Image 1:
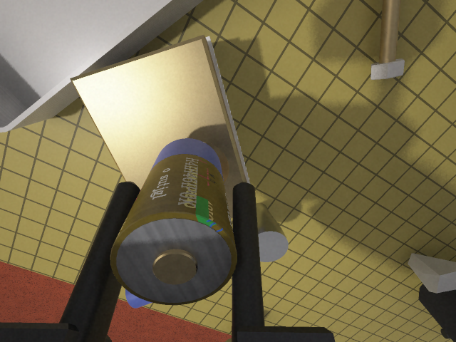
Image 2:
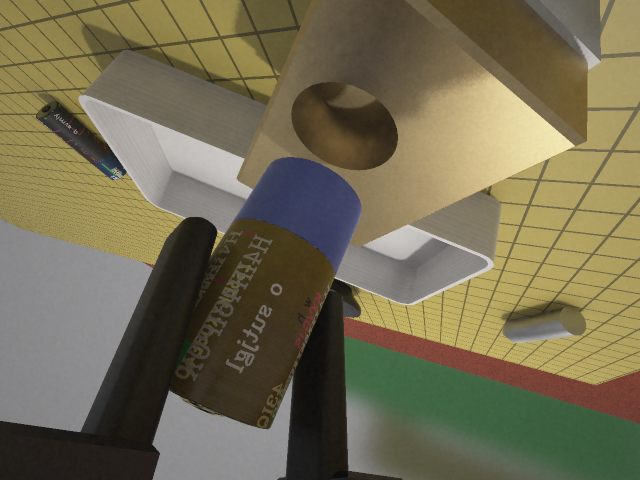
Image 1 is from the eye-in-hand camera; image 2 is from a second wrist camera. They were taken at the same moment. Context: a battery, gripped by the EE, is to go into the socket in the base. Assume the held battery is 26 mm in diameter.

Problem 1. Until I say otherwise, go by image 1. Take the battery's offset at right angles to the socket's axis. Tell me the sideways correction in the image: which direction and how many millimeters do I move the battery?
Right, 4.8 mm
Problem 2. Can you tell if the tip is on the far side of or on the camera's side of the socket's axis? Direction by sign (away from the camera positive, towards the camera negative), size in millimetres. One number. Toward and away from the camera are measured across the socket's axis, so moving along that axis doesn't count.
-5.8
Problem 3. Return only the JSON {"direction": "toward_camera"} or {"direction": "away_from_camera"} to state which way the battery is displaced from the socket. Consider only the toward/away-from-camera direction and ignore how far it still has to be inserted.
{"direction": "toward_camera"}
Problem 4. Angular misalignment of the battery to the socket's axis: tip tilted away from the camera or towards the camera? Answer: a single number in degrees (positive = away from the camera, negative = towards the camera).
1
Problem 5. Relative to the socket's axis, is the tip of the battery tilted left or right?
Left
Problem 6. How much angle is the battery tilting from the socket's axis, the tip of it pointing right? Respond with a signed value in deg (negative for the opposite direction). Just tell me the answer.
-4
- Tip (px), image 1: (188, 169)
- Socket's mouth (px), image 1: (200, 169)
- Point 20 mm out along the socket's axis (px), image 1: (196, 189)
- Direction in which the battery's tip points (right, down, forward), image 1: [-0.11, -0.42, 0.90]
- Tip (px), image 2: (313, 195)
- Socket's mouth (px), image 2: (342, 132)
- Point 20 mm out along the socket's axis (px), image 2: (315, 196)
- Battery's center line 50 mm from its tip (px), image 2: (205, 399)
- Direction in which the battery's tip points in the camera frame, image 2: [0.38, -0.82, 0.43]
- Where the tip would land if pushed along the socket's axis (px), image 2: (333, 149)
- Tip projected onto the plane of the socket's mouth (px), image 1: (193, 155)
